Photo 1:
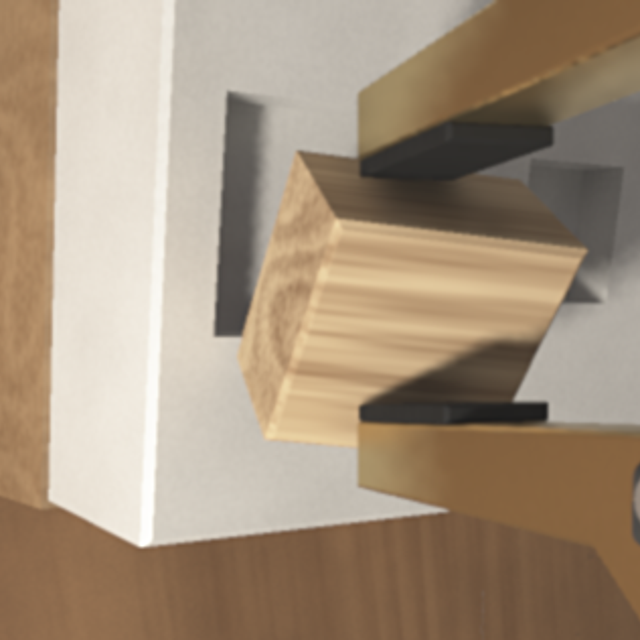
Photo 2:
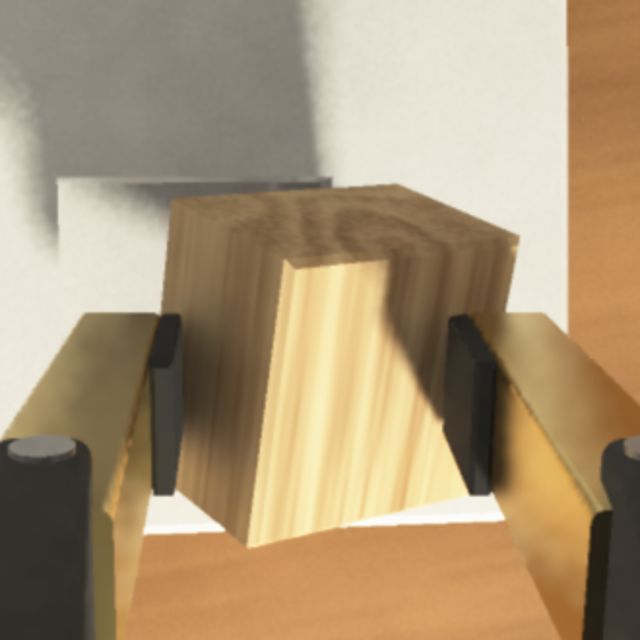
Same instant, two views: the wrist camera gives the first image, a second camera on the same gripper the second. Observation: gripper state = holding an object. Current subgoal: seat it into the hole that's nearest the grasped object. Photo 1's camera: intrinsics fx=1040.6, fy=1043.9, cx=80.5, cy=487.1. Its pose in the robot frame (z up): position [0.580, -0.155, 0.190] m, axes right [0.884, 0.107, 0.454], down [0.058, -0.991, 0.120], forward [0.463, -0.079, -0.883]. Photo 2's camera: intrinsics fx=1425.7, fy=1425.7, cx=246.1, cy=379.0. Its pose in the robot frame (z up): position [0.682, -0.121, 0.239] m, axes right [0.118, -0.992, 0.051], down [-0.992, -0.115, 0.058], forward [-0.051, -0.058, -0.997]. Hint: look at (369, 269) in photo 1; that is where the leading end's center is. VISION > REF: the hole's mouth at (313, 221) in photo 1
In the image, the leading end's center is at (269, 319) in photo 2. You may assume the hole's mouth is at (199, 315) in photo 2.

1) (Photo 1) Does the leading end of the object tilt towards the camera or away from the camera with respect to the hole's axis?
Away
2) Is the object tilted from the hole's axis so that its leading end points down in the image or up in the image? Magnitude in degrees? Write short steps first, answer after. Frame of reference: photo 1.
Leading end at (369, 269)
20 mm back along its center line: (414, 345)
If it were straight, that would be at (483, 273)
The difference has a component of 72.7 px down in the image
At about 8.32 px/mm, that's 72.7 / 8.32 = 8.7 mm
Its rear end leans asin(8.7 / 20) = 26° that way, so its leading end points up in the image
Answer: Up, 26 deg
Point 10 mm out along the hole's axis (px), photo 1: (360, 220)
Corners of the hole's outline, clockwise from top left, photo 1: (226, 90), (409, 111), (389, 335), (213, 337)
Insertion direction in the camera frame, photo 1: [-0.45, -0.21, 0.87]
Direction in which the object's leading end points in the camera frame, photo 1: [-0.06, -0.63, 0.77]
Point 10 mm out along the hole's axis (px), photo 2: (208, 316)
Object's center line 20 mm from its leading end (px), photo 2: (380, 385)
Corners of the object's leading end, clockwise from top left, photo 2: (173, 203), (386, 188), (351, 416), (148, 453)
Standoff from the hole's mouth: 13.2 mm
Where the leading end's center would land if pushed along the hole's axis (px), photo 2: (252, 317)
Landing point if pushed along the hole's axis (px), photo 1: (308, 267)
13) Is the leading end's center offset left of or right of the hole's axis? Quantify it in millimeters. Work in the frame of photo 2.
Right, 6.6 mm
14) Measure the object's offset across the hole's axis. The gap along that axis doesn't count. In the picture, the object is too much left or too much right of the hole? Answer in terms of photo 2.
Too much right
